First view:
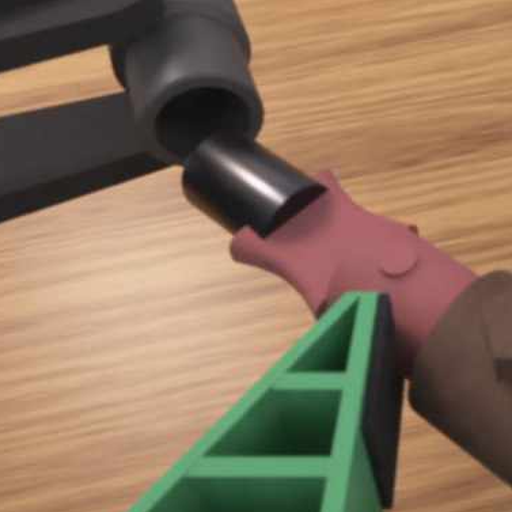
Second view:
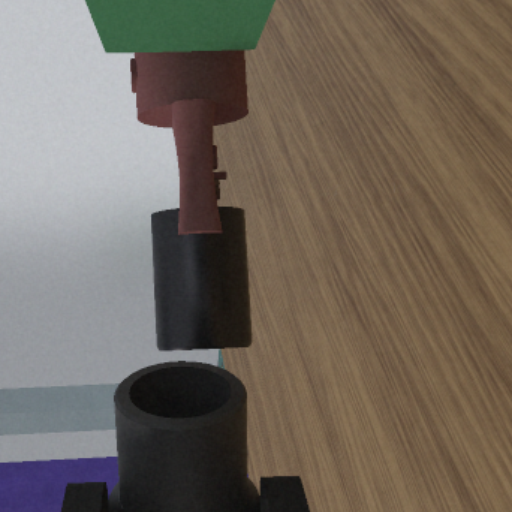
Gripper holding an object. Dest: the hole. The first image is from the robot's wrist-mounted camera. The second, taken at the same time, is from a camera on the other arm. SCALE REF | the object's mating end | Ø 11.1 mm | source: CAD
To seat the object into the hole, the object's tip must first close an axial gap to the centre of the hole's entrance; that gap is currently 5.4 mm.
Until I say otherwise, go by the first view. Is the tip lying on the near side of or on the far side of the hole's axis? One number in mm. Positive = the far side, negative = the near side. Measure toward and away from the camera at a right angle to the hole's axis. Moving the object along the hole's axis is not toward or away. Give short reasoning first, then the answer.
The first view: tip at (217, 167), hole at (203, 124)
The second view: tip at (204, 348), hole at (180, 391)
Let g be the gap along the axis, d the offset away from the first view's camera, and s the offset to the right in the first view
s ≈ 0.0 mm
In the first view it looks 5.8 mm out along the axis: 0.64 g + 0.77 d = 5.8
In the second view it looks 4.7 mm out along the axis: 0.87 g - 0.01 d + 0.49 s = 4.7
Solving: g = 5.4 mm, d = 3.0 mm
=> 3.0
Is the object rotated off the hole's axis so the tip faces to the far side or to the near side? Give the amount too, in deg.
2° to the far side
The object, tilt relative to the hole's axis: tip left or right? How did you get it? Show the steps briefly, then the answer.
Tip at (217, 167)
30 mm back along its center line: (385, 285)
If it were straight, that would be at (274, 353)
The difference has a component of 126.9 px right
At about 9.5 px/mm, that's 126.9 / 9.5 = 13.4 mm
Its tail end leans asin(13.4 / 30) = 27° that way, so its tip points left
=> Left
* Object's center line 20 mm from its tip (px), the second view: (195, 178)
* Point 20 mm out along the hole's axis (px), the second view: (174, 231)
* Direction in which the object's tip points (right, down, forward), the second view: [0.05, 0.99, -0.14]
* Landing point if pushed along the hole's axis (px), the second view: (205, 390)
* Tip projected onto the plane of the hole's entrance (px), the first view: (209, 140)
